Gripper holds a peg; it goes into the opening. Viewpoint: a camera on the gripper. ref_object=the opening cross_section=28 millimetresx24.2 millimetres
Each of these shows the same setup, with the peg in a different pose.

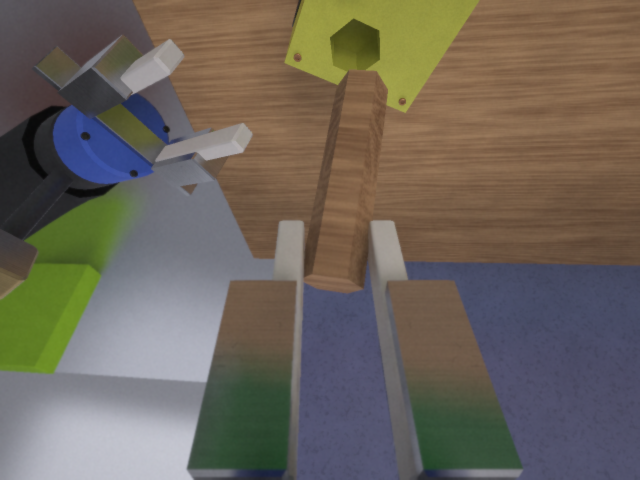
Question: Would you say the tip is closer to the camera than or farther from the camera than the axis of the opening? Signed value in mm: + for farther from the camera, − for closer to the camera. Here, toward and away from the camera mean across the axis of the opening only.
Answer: 6.6
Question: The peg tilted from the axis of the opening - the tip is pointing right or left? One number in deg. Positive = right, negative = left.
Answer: 9
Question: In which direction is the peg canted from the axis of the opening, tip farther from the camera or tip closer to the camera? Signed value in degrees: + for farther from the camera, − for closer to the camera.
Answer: -17
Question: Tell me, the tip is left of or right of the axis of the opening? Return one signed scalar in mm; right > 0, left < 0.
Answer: 2.3
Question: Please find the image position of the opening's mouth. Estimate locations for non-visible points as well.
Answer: [355, 48]
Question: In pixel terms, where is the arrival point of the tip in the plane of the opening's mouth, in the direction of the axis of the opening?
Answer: [360, 61]
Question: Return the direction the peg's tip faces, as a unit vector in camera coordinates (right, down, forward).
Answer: [0.17, -0.91, 0.37]

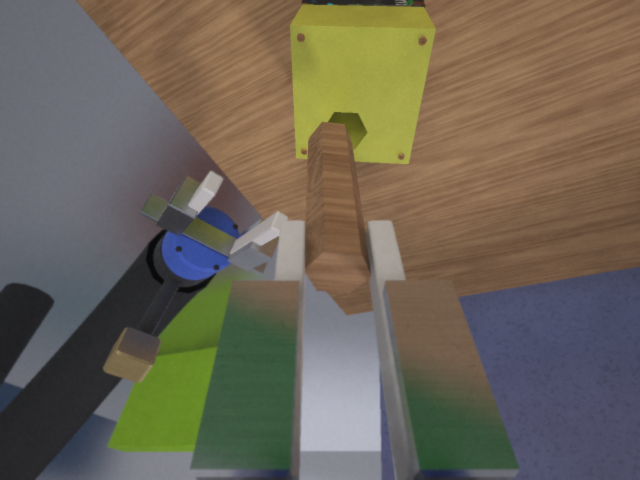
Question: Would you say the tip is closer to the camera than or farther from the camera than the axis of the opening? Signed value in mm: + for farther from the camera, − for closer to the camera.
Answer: -7.8
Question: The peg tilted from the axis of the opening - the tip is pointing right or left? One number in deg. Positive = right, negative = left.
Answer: -6
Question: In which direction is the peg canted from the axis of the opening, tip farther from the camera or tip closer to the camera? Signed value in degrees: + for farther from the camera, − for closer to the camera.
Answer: 1
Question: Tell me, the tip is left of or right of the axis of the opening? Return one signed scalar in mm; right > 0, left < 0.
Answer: -7.7
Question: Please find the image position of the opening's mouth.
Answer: [344, 131]
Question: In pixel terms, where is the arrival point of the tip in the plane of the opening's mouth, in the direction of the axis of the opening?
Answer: [333, 118]
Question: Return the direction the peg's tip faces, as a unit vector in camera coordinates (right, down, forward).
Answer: [0.00, -0.67, 0.74]

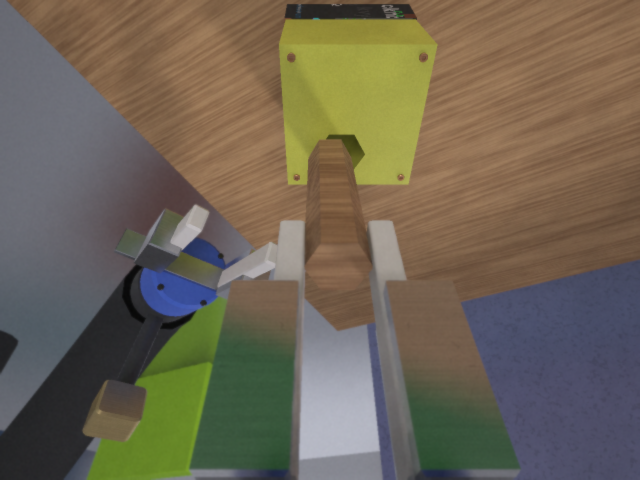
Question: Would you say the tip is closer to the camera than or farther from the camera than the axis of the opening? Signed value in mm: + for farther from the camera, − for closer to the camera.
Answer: -0.8
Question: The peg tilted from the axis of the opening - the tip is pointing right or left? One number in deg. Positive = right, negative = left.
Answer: -1
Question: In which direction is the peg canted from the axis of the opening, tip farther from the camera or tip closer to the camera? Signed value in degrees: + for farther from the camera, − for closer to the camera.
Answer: 8
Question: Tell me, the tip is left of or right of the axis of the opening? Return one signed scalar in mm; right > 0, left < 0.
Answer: -6.2
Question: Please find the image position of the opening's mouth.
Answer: [340, 154]
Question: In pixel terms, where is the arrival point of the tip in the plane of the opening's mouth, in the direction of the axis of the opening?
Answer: [329, 154]
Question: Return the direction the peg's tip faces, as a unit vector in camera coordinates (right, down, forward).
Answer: [0.00, -0.57, 0.82]

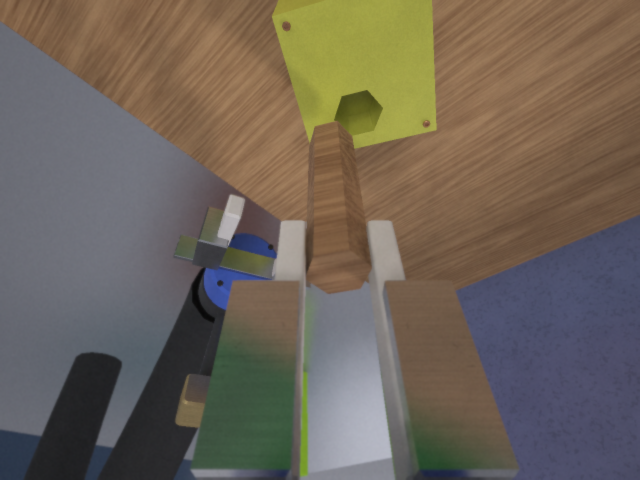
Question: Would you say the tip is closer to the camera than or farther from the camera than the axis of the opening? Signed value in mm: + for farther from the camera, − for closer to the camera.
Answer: 5.4
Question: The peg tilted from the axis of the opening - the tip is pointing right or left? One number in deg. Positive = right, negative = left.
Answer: 0
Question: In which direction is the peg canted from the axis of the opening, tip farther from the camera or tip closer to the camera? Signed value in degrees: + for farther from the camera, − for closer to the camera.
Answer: 0
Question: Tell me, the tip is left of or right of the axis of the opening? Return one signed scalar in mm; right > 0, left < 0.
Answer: -16.9
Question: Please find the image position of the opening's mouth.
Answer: [358, 114]
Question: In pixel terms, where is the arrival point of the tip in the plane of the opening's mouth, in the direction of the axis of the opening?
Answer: [329, 127]
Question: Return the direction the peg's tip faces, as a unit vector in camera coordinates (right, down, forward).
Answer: [0.00, -0.67, 0.74]

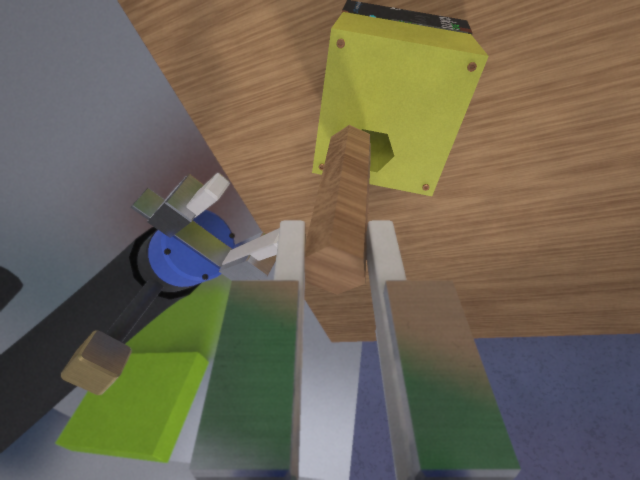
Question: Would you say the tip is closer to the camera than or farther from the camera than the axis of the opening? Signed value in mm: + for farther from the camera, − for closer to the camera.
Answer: -4.7
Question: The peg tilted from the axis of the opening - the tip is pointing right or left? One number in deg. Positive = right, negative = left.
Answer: -2
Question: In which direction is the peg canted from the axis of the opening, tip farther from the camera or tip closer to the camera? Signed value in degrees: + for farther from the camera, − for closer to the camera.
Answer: -1
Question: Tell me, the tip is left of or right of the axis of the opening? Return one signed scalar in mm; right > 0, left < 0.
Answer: -10.9
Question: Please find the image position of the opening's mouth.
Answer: [370, 151]
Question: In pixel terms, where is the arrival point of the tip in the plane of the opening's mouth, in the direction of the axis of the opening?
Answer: [351, 141]
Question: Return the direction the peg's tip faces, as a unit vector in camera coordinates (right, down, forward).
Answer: [0.13, -0.64, 0.75]

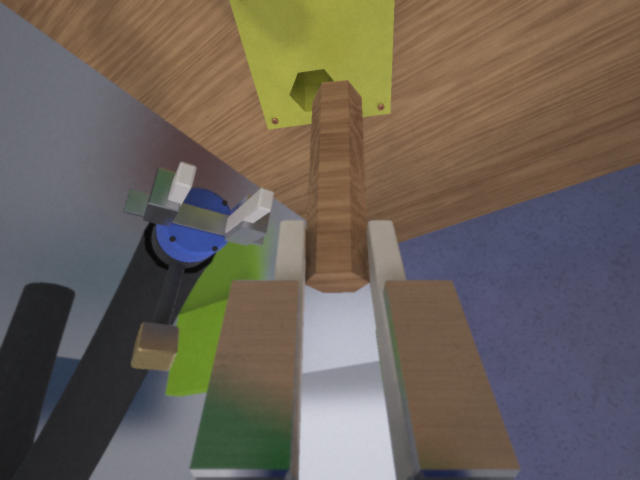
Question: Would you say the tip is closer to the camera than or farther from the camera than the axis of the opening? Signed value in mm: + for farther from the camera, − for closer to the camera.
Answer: -9.8
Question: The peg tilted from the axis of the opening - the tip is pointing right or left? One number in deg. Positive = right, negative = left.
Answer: 4
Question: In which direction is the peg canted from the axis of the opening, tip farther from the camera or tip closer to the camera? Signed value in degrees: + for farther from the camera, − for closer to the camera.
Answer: -7
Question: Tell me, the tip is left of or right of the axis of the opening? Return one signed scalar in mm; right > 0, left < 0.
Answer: 11.4
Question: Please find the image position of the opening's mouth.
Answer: [314, 91]
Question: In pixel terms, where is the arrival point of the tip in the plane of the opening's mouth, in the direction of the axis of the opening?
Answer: [334, 72]
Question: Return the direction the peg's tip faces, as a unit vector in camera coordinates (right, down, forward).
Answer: [0.03, -0.88, 0.47]

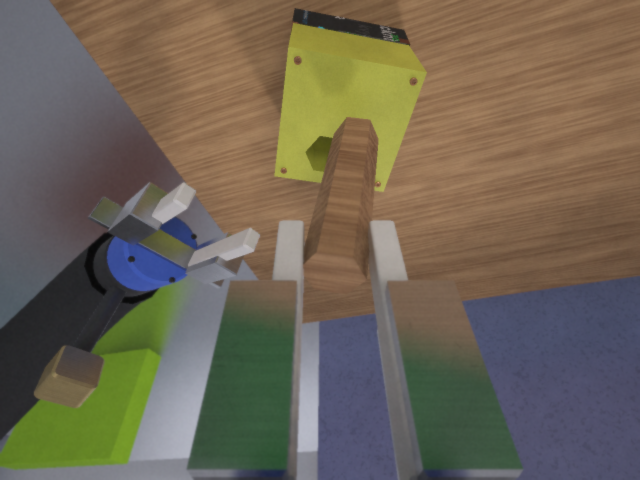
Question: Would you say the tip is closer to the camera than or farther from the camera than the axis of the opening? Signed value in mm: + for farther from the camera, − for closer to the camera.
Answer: -20.8
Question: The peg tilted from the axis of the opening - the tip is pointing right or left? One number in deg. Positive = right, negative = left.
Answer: 10
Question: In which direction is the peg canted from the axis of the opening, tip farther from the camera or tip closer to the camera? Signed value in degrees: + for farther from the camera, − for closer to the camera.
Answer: -1
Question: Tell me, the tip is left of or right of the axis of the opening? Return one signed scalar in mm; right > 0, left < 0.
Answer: 17.3
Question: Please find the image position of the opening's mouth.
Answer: [327, 155]
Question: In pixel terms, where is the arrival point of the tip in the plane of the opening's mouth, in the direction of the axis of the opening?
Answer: [353, 120]
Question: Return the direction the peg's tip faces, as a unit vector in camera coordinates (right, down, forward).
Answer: [0.16, -0.70, 0.70]

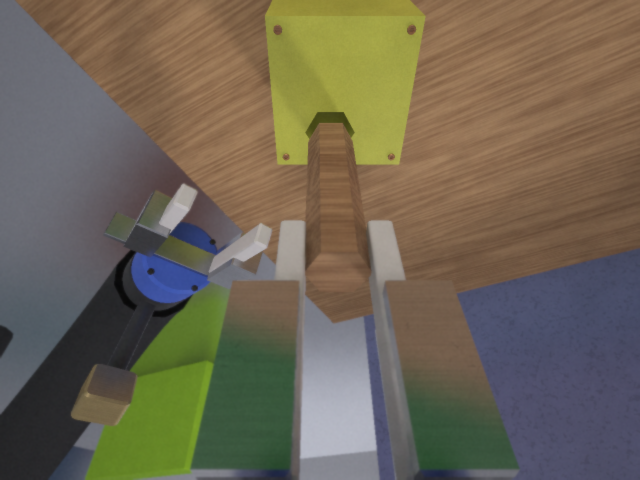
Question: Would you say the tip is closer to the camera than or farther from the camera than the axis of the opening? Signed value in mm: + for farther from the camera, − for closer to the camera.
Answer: 0.0
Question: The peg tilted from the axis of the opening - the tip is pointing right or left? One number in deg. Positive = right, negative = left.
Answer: 0
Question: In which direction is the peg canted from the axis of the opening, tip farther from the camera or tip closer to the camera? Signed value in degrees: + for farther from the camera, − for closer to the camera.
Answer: 0
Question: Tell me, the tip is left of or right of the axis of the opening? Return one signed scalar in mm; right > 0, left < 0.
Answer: 0.0
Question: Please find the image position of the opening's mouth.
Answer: [330, 132]
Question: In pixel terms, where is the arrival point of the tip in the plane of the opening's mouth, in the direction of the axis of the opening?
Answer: [330, 132]
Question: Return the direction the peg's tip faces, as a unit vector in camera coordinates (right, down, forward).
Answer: [0.00, -0.67, 0.74]
